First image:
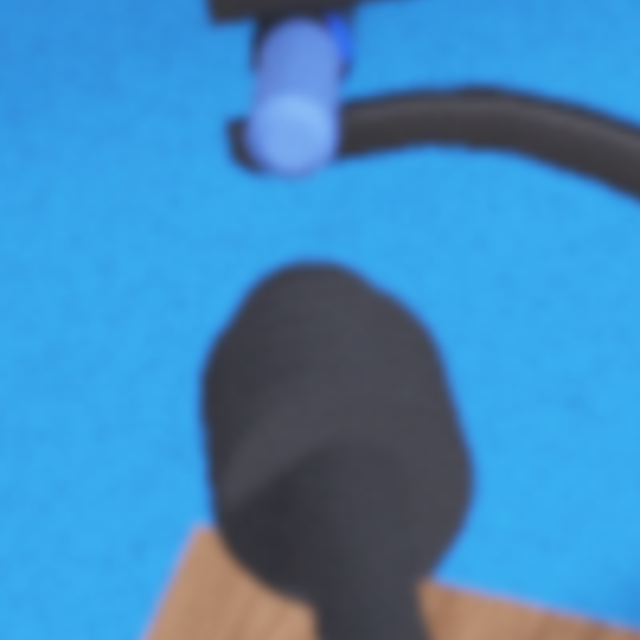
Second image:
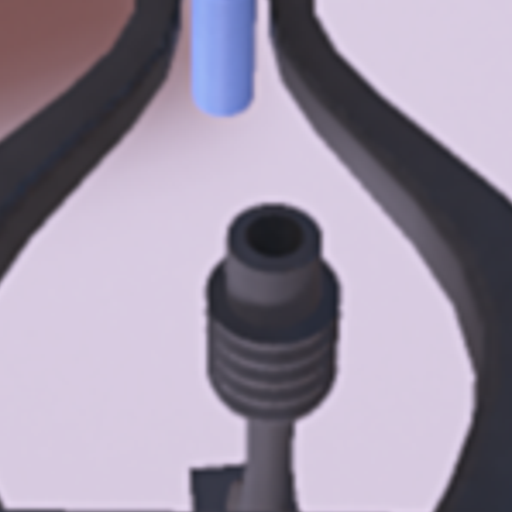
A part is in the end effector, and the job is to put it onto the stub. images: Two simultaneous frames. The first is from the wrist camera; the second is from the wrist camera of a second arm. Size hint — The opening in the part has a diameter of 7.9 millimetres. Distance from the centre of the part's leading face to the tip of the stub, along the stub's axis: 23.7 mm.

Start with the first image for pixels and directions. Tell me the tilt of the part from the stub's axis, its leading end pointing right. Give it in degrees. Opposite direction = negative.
-7

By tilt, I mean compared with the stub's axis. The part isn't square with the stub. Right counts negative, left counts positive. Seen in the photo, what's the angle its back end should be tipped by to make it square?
7°

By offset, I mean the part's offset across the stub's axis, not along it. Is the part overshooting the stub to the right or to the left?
right

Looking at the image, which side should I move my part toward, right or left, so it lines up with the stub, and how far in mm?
Left, 3.3 mm

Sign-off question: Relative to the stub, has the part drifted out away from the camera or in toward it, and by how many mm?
Out away from the camera, 6.3 mm

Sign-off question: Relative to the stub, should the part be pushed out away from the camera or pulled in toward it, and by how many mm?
In toward the camera, 6.3 mm

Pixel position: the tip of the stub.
[290, 144]

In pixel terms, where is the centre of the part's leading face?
[311, 334]

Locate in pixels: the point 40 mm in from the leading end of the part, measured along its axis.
[362, 587]

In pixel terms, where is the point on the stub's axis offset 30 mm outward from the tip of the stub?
[272, 286]

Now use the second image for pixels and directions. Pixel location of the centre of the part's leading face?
[274, 235]

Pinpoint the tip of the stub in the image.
[223, 102]

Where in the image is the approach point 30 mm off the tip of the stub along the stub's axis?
[221, 252]

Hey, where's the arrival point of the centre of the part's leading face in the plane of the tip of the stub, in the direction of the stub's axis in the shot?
[281, 113]

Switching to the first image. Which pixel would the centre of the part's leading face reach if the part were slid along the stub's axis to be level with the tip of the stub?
[321, 219]
